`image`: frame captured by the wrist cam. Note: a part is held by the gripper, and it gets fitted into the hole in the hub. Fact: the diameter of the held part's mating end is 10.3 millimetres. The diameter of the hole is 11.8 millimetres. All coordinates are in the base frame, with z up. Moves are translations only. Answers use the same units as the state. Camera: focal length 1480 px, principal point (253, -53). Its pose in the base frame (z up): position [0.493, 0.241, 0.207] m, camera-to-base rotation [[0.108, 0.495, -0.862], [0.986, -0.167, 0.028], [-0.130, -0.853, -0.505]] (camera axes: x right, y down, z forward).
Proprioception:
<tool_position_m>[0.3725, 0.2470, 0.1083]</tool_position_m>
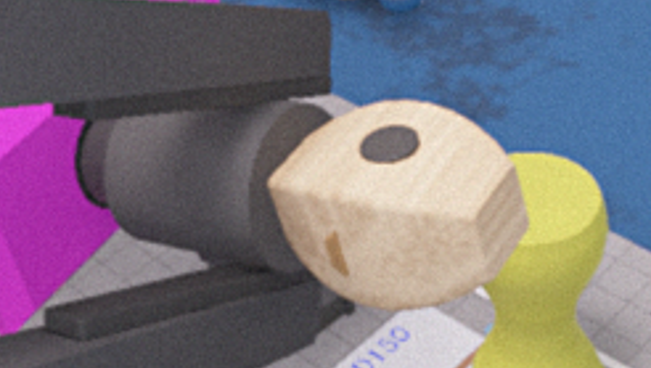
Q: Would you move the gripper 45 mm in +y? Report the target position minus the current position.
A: [0.0000, 0.0450, 0.0000]
